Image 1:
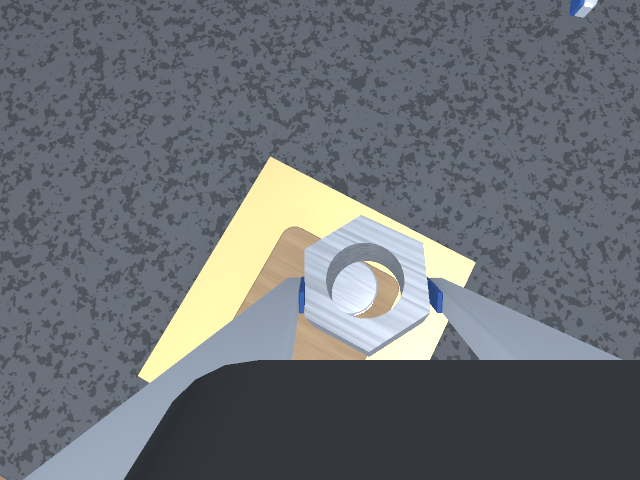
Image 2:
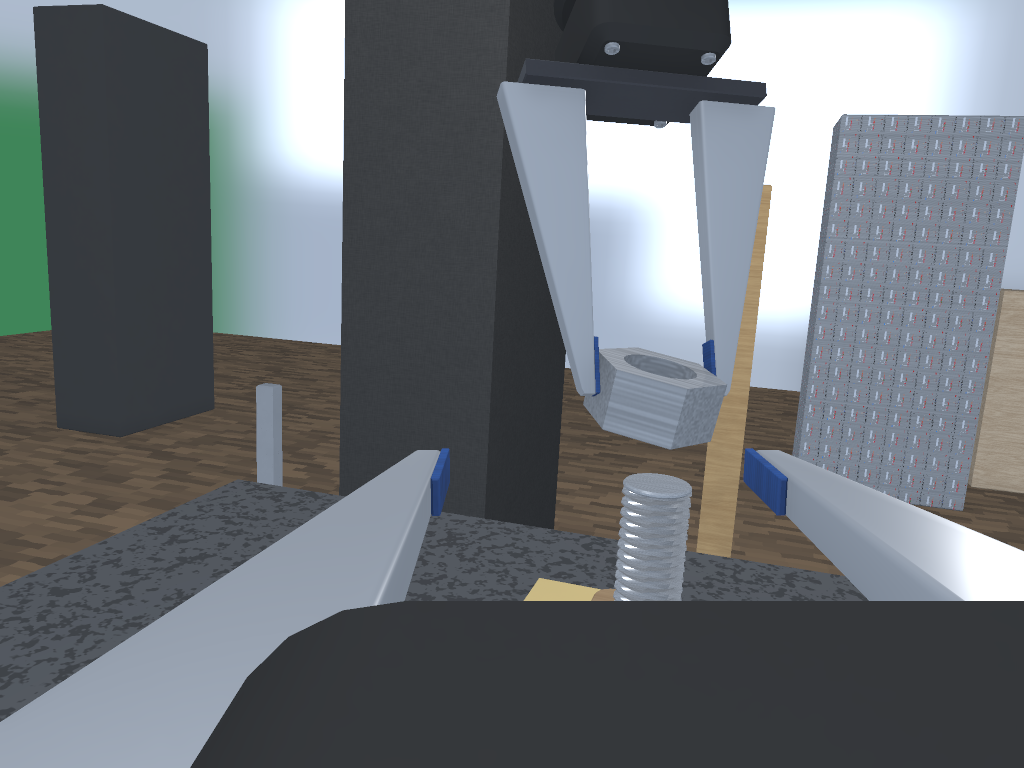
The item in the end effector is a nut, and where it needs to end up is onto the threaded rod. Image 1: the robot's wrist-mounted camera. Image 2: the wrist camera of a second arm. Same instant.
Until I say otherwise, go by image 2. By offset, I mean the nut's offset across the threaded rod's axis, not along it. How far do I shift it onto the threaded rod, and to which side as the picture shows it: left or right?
6 mm to the right

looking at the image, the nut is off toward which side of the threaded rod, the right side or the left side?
the left side

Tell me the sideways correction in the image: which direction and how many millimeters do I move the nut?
Right, 6 mm

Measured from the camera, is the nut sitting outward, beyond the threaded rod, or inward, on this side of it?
Outward

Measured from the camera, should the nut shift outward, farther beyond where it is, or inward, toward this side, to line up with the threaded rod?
Inward

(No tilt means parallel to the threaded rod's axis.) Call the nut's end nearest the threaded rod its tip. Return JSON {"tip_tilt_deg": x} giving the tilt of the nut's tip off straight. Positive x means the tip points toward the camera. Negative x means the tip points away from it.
{"tip_tilt_deg": -5}

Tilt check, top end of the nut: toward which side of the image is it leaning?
Right
